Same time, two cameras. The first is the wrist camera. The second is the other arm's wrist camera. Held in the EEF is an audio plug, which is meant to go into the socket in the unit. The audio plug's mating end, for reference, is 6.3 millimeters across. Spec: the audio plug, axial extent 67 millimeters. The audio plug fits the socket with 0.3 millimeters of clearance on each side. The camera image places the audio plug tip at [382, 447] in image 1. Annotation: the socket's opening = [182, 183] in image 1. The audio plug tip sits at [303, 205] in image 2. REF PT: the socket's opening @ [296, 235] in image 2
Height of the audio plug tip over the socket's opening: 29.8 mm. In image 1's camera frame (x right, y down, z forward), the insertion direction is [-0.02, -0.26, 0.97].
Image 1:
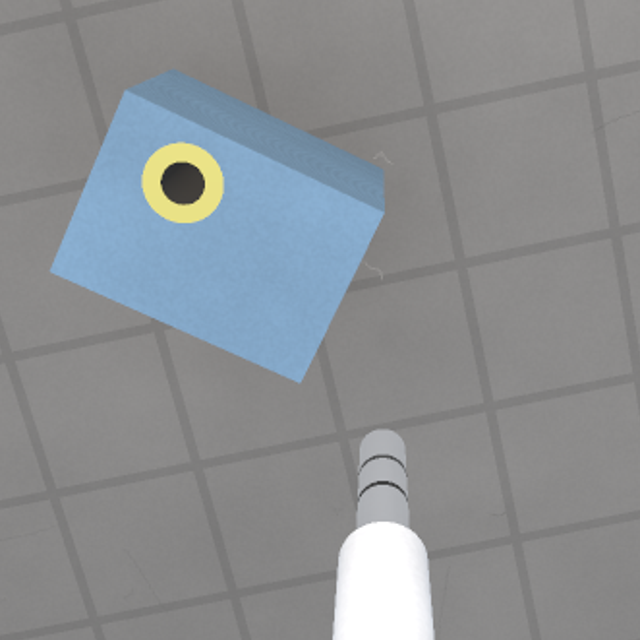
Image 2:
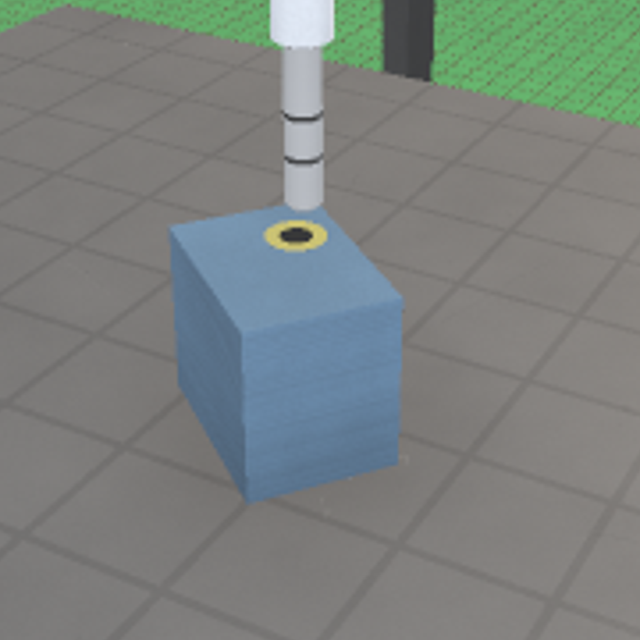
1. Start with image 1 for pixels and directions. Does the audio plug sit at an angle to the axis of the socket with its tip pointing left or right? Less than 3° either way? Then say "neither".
neither

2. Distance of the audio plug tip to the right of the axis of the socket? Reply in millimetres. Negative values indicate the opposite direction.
40.1

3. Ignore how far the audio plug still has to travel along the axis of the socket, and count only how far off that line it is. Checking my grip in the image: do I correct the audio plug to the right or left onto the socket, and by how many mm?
Left, 40.1 mm

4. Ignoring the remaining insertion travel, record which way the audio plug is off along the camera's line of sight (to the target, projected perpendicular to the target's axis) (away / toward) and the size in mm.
Away, 20.4 mm
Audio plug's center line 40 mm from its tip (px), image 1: [383, 613]
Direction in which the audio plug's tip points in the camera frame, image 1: [-0.02, -0.26, 0.97]
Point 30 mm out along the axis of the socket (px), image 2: [294, 100]
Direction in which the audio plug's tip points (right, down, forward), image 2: [-0.02, 0.88, 0.48]
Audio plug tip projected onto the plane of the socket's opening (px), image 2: [305, 354]
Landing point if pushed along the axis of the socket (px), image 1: [382, 370]

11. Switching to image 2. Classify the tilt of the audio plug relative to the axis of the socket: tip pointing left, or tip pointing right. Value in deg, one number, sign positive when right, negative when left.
0.0

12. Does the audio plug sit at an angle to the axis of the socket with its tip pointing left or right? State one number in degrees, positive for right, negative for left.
0.0
